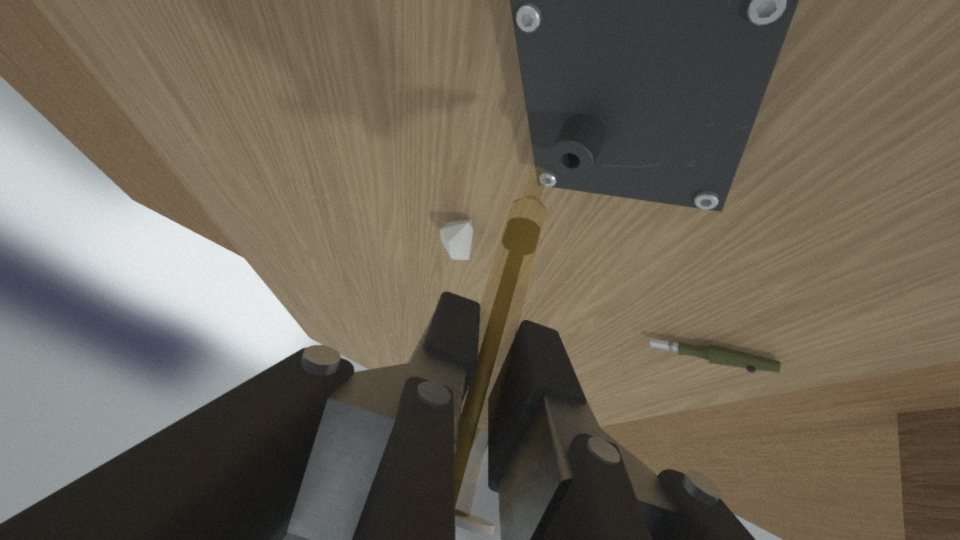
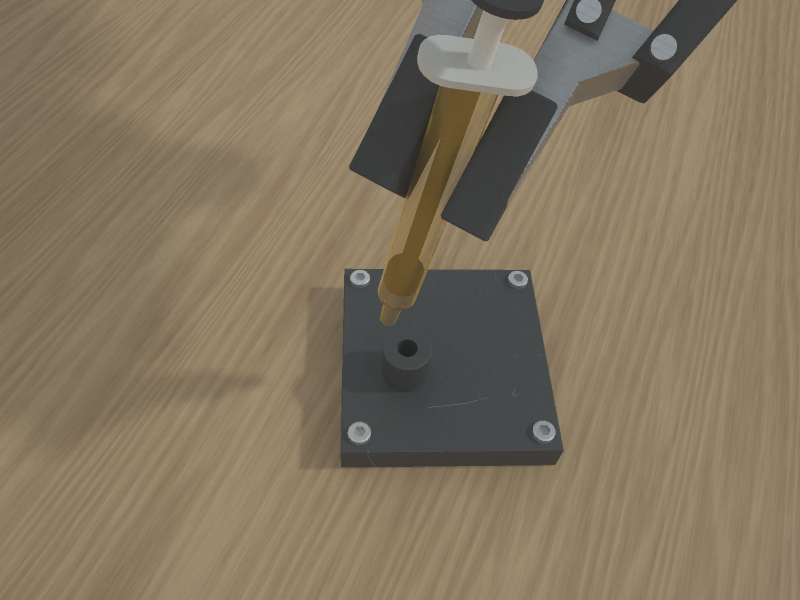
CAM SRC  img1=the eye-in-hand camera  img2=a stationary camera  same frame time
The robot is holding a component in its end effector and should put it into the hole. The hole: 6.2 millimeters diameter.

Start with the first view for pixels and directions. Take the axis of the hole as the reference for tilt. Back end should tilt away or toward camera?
toward

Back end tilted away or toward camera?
away

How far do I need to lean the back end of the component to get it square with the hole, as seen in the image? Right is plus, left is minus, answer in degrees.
-9°

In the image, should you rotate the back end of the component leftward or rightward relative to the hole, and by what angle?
Leftward, 9°
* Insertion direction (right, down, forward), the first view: [0.42, -0.78, 0.46]
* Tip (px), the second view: (388, 319)
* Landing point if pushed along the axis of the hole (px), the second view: (386, 338)
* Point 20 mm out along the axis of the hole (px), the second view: (411, 309)
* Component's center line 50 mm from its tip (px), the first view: (496, 323)
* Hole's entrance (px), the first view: (570, 160)
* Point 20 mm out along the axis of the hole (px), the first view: (548, 205)
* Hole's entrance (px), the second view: (407, 348)
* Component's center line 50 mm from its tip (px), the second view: (425, 212)
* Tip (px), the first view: (539, 172)

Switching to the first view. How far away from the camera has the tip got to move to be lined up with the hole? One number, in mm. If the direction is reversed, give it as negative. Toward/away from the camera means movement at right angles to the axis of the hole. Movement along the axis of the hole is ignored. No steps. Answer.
0
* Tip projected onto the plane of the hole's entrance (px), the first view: (551, 150)
